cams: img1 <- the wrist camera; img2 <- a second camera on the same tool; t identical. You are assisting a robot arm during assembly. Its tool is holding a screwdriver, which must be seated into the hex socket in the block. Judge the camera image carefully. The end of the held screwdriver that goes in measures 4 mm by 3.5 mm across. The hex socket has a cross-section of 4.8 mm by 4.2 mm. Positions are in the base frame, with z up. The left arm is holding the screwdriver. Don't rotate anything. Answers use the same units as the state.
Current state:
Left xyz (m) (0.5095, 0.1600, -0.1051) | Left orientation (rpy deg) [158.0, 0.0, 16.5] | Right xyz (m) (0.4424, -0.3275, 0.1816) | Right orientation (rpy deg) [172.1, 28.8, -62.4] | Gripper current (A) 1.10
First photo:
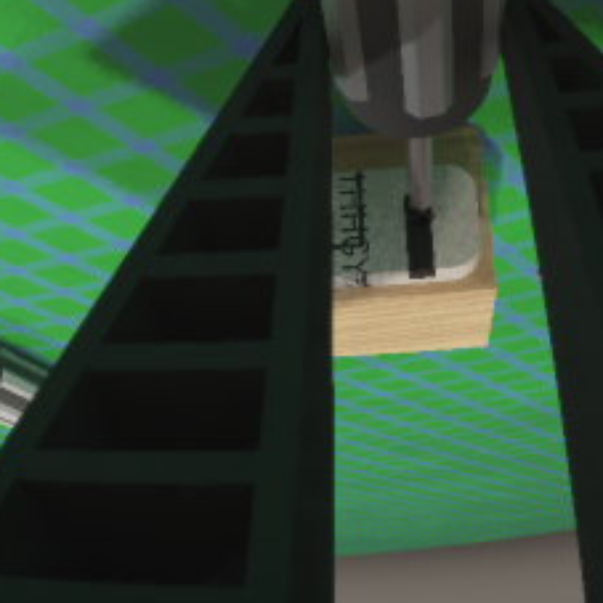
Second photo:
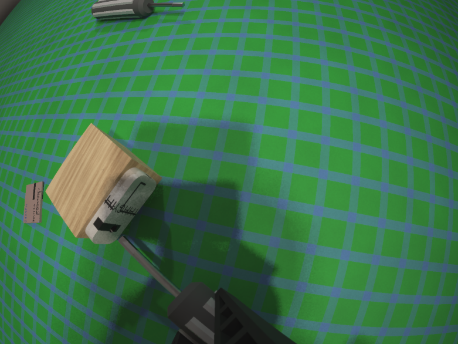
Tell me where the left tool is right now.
(0.5095, 0.1600, -0.1051)
